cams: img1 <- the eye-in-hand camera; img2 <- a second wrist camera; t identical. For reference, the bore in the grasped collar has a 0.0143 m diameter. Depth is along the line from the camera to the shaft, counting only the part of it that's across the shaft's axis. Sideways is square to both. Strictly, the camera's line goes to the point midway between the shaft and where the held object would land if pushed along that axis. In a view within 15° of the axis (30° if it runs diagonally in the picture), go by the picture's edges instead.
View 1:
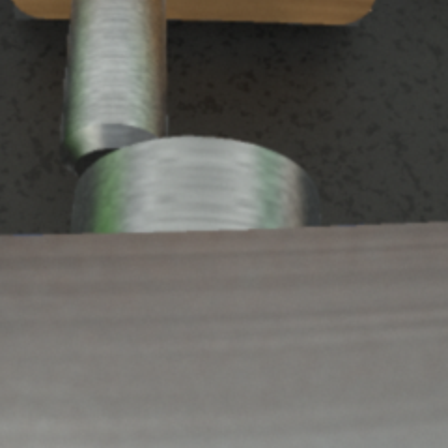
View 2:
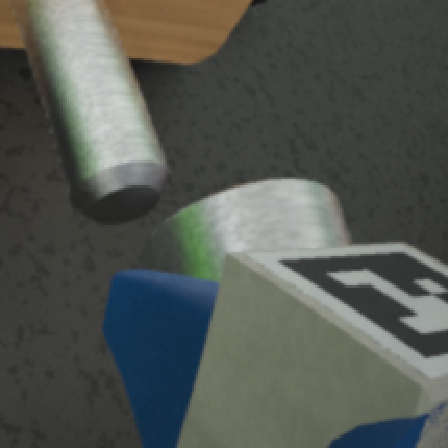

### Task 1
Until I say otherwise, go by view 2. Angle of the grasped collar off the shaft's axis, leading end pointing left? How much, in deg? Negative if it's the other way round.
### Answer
-2
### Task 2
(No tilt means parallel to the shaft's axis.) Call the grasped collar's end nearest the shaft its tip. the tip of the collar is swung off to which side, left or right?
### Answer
right
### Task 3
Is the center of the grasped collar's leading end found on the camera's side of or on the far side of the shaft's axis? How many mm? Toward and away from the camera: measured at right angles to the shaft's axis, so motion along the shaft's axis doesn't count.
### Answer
Camera's side, 0.4 mm
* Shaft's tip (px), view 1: (113,169)
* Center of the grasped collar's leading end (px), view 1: (196,204)
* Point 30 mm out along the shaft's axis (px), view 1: (105,418)
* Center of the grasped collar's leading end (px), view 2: (239,239)
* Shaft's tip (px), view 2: (125,205)
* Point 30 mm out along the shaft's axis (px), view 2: (182,446)
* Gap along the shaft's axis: 9.2 mm
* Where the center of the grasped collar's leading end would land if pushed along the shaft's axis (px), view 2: (216,171)
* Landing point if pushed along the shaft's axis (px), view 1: (194,131)
